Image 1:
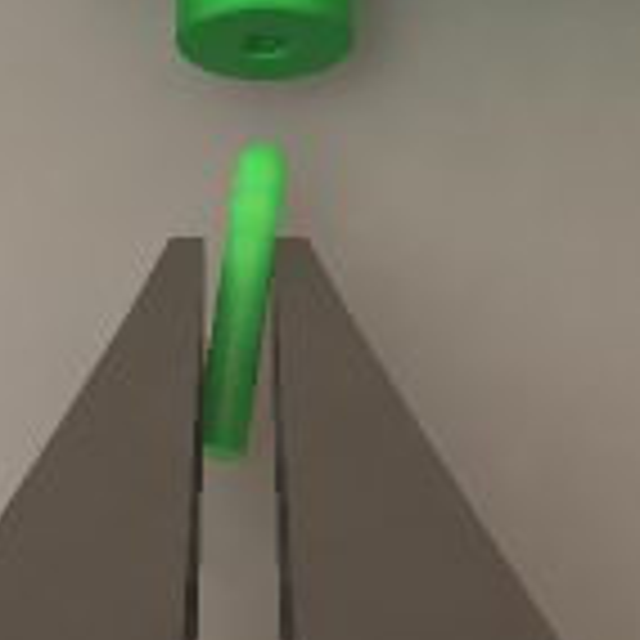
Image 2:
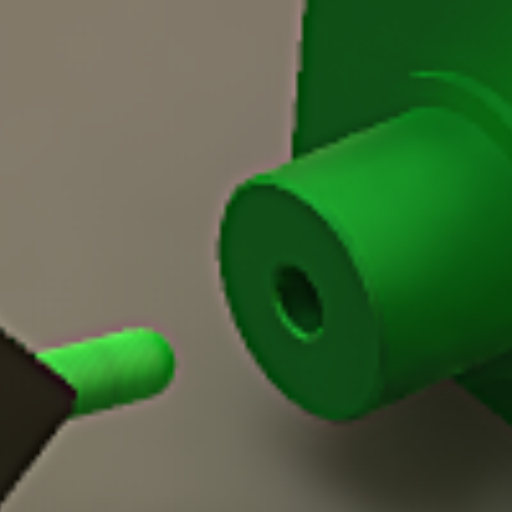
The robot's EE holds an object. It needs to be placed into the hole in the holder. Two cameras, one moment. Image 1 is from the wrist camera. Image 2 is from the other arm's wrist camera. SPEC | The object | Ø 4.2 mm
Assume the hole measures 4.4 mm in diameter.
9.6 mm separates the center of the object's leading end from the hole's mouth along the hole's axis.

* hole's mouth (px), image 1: [264, 46]
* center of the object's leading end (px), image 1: [265, 146]
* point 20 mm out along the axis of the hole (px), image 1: [266, 261]
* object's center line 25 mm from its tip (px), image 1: [222, 428]
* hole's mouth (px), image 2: [296, 301]
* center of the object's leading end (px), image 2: [170, 356]
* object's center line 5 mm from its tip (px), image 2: [96, 375]
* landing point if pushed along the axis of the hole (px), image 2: [296, 301]
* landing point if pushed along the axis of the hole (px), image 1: [264, 45]
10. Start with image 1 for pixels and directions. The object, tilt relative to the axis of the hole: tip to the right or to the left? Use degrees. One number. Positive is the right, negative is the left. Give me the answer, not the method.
8
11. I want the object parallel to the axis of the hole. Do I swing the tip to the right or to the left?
left
